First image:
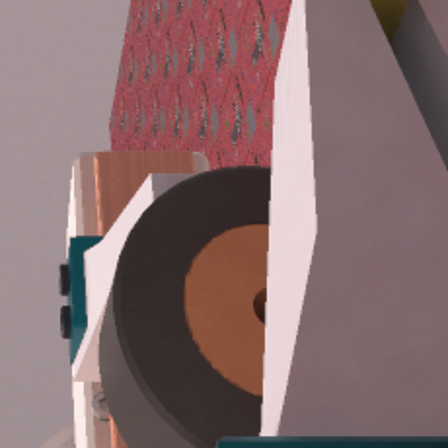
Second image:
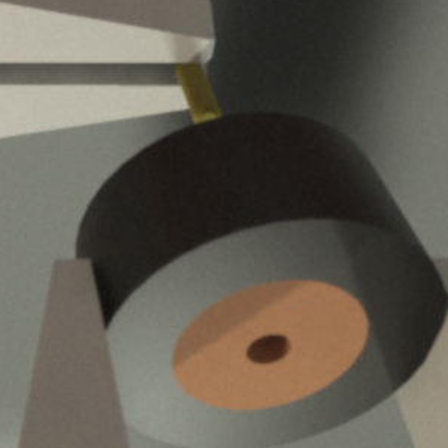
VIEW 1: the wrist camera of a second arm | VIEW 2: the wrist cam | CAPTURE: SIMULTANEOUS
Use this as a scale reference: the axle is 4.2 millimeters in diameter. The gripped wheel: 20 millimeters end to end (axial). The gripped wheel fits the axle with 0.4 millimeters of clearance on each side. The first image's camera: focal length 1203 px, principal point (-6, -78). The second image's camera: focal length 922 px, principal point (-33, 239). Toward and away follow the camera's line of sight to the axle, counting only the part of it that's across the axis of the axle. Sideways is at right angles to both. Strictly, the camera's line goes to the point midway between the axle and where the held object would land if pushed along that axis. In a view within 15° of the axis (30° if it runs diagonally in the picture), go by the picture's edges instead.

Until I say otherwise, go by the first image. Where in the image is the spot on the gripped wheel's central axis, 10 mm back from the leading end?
(257, 337)
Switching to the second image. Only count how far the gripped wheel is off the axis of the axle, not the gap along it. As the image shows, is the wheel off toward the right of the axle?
No
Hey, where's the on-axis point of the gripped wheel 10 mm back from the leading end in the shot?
(245, 289)
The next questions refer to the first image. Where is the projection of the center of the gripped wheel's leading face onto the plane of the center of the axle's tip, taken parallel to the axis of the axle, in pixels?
(318, 200)
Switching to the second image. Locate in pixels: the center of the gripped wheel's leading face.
(224, 234)
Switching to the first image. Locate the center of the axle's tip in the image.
(314, 169)
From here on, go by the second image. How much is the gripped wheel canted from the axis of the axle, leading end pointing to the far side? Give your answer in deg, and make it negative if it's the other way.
-2
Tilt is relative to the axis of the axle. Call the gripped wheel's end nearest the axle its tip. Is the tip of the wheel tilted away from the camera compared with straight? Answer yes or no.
no
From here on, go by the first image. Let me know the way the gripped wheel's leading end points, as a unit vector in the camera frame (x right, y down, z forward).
[0.03, -0.63, -0.78]
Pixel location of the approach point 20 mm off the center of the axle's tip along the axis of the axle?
(280, 254)
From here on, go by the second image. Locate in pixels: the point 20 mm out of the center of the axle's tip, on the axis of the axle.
(240, 201)
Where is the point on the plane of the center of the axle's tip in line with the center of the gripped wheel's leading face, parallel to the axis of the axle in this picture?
(184, 121)
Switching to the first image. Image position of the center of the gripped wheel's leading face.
(274, 307)
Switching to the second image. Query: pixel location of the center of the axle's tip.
(208, 120)
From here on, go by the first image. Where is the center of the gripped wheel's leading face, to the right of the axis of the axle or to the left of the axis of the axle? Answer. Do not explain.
right
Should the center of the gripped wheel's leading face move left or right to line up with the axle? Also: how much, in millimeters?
left, 2 mm
